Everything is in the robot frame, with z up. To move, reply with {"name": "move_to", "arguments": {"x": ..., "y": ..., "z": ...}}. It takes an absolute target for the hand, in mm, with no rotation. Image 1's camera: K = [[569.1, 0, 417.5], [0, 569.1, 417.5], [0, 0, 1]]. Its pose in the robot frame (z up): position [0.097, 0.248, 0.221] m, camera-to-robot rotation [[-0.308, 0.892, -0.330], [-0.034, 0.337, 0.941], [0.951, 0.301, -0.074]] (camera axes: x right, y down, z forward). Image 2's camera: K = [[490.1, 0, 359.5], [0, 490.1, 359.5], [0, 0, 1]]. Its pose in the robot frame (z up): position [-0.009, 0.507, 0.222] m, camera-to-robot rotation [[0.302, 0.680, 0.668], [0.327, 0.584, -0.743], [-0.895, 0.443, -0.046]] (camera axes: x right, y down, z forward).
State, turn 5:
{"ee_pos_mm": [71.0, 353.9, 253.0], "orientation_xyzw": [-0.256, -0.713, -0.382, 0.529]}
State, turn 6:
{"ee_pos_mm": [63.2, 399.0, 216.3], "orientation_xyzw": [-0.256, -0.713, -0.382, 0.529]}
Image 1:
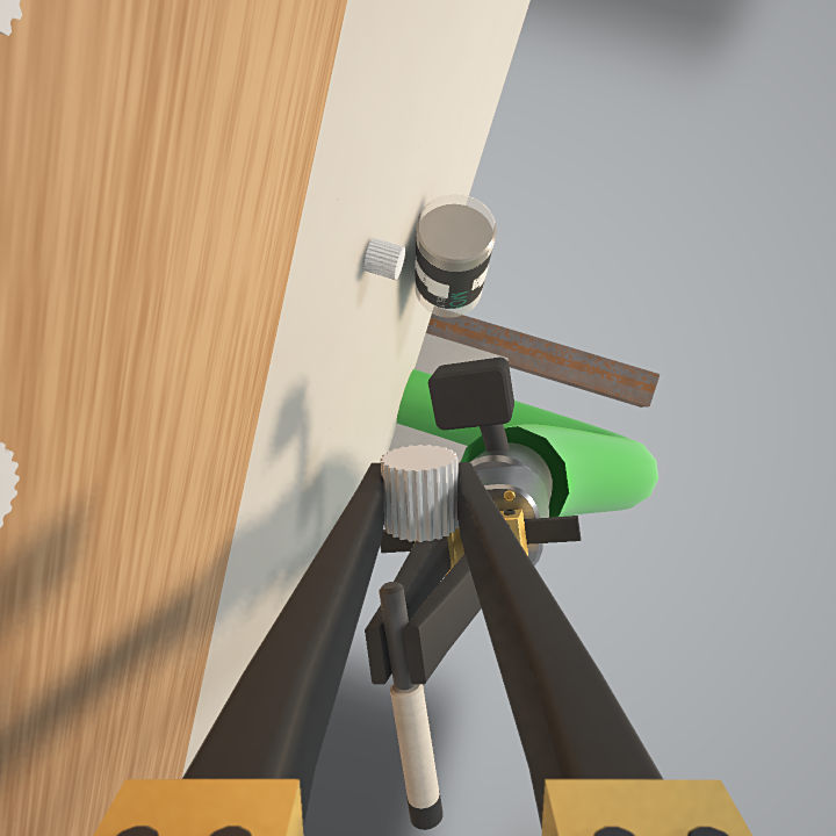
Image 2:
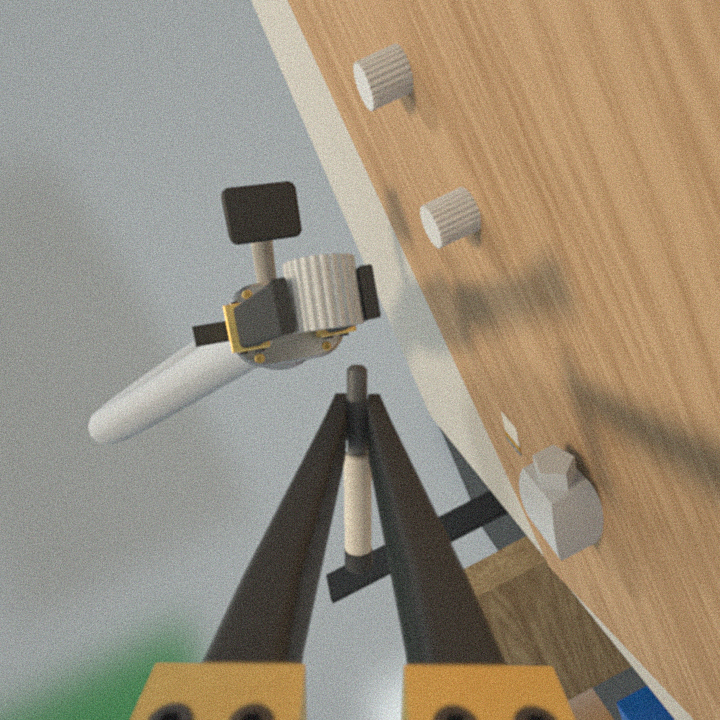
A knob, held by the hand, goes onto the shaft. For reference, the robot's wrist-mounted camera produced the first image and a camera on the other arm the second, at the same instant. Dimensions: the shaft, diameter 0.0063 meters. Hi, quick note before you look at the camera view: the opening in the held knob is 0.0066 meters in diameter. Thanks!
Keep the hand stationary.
{"name": "move_to", "arguments": {"x": 63.2, "y": 399.0, "z": 216.3}}
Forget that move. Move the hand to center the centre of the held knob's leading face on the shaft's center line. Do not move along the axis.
{"name": "move_to", "arguments": {"x": 70.6, "y": 393.4, "z": 208.3}}
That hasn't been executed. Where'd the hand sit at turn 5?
[71.0, 353.9, 253.0]
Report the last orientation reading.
[-0.256, -0.713, -0.382, 0.529]
